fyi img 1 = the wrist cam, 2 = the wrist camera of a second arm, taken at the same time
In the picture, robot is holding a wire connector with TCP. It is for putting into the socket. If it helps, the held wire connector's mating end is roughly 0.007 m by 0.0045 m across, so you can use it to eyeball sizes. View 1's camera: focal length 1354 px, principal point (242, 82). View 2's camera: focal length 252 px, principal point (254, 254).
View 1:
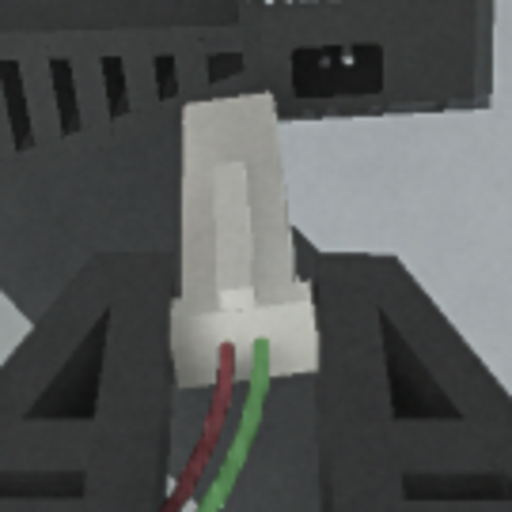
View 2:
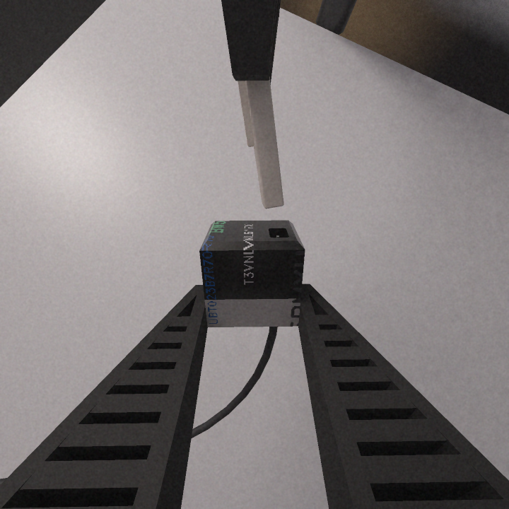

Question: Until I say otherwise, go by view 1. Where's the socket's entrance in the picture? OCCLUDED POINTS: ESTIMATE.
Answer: (337, 71)
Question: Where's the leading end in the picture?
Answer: (232, 122)
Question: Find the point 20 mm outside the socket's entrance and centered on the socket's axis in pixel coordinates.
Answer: (352, 219)
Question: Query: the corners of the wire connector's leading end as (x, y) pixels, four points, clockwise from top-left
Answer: (183, 103), (272, 90), (280, 140), (192, 153)
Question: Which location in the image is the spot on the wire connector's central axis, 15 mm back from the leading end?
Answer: (237, 219)
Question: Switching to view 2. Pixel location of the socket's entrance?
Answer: (278, 232)
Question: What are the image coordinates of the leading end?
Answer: (272, 204)
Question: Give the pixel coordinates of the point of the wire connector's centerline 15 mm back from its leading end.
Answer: (263, 135)
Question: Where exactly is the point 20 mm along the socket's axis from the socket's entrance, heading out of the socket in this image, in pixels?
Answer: (281, 158)
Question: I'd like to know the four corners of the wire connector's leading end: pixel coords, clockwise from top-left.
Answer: (261, 203), (279, 200), (284, 206), (264, 209)
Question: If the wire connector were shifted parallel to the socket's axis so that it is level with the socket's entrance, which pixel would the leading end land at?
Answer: (271, 244)
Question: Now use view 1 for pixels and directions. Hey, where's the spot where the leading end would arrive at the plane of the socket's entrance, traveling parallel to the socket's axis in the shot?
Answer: (233, 52)
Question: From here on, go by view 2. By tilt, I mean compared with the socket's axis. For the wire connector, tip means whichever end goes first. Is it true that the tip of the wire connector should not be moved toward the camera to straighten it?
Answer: Yes
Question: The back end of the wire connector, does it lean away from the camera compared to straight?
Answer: Yes
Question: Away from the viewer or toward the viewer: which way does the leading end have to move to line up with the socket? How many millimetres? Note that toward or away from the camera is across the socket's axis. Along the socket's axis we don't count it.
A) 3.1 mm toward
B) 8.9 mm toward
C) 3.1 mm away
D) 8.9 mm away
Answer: D
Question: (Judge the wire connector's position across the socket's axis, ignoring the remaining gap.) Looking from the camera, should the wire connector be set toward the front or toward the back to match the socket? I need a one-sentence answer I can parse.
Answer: It should be set toward the back.
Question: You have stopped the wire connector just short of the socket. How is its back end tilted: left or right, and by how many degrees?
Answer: Left, 9°
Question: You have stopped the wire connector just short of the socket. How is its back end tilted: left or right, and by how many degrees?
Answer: Left, 9°
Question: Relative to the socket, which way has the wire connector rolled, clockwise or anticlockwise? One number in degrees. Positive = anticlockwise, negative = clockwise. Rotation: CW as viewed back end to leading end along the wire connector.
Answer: 4
